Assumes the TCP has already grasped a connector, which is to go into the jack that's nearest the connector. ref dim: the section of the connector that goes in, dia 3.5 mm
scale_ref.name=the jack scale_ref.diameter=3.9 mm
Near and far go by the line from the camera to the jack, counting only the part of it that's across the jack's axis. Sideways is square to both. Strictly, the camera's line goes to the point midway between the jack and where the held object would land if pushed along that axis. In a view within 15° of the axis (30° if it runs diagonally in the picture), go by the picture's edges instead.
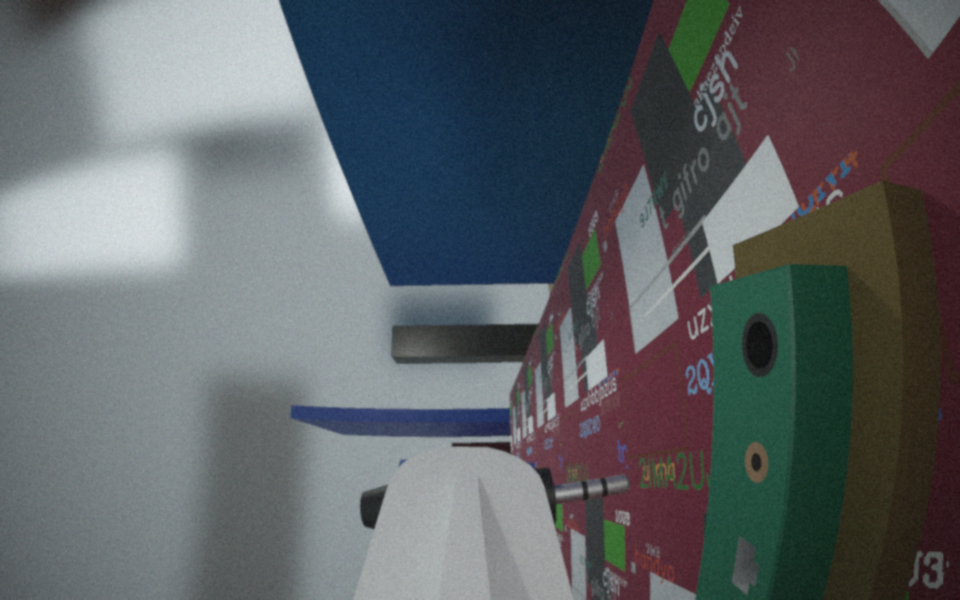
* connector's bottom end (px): [627, 482]
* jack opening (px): [756, 462]
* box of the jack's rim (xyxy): [751, 453, 761, 471]
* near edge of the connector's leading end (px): [629, 482]
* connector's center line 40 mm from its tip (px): [405, 508]
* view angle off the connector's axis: 74.0 degrees
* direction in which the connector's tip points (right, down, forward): [0.99, -0.10, -0.01]
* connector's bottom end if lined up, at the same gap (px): [627, 482]
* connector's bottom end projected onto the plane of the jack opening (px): [756, 462]
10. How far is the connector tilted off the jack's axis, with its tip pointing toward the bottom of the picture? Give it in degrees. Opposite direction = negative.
-4.3
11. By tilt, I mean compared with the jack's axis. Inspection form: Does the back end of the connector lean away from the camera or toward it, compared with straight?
The back end leans 2.9° away from the camera.
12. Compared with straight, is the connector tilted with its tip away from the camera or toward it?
It's tilted with its tip toward the camera.
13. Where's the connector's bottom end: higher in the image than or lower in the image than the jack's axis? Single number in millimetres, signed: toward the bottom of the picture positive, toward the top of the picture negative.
0.0
